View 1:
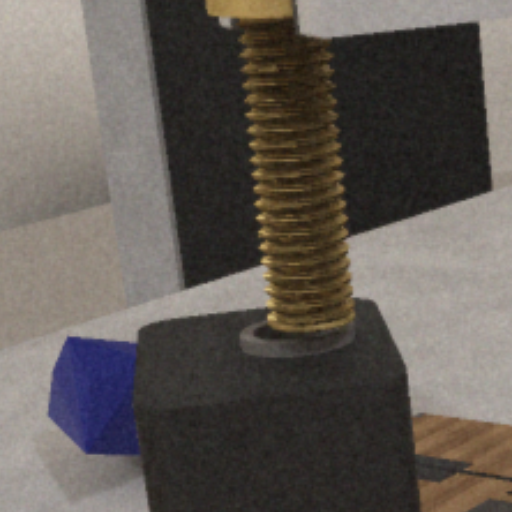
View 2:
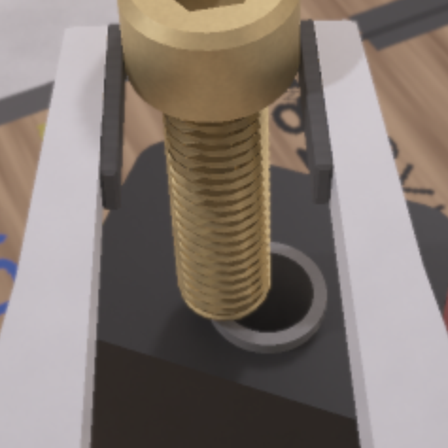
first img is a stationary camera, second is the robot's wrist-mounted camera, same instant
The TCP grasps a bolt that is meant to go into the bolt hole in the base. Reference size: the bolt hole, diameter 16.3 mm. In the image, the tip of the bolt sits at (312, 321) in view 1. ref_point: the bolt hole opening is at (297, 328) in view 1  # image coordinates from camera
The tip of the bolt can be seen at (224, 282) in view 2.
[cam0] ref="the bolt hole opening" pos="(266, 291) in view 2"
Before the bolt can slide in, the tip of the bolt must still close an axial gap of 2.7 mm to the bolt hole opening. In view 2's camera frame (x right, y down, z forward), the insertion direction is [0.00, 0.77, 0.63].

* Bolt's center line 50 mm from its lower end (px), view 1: (284, 35)
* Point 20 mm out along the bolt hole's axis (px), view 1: (284, 220)
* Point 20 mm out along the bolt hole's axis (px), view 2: (269, 218)
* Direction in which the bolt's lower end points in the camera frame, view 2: [0.03, 0.77, 0.64]
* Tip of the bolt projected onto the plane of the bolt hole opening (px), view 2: (224, 292)
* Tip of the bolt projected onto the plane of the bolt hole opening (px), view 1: (313, 335)

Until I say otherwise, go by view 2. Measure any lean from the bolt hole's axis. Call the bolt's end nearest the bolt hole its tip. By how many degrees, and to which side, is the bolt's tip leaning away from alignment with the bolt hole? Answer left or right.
2 degrees, right

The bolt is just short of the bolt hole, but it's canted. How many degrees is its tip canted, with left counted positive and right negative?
-2°

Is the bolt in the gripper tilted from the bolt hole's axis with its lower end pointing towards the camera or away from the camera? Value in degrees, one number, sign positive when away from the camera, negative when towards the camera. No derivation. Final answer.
1

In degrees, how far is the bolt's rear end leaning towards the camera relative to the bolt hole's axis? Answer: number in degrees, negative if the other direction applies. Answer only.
1
